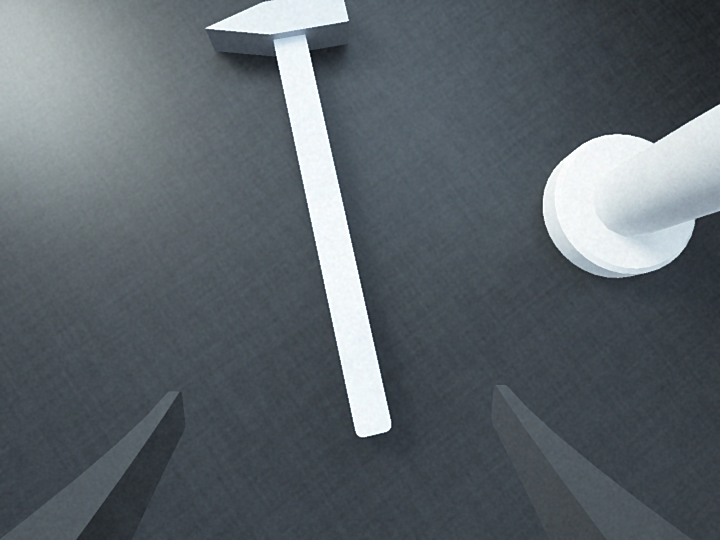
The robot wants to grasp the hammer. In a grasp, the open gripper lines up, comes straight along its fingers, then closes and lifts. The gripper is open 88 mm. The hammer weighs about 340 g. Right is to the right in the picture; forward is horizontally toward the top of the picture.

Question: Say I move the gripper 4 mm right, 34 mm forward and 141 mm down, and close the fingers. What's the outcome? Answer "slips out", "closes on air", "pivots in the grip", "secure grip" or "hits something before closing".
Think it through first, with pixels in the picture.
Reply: Open fingertips: [273, 315] and [420, 313]
Their height above the table: 11 mm
Way in: clear.
The fingers overlap it by 10 mm from their tips.
Width at the pads: 23 mm
Once gripped, the pads press on it about 10° from head-on.
Weight: about 340 g
Center of mass: [297, 56]
That's more twist than the pads can resist.
Answer: pivots in the grip
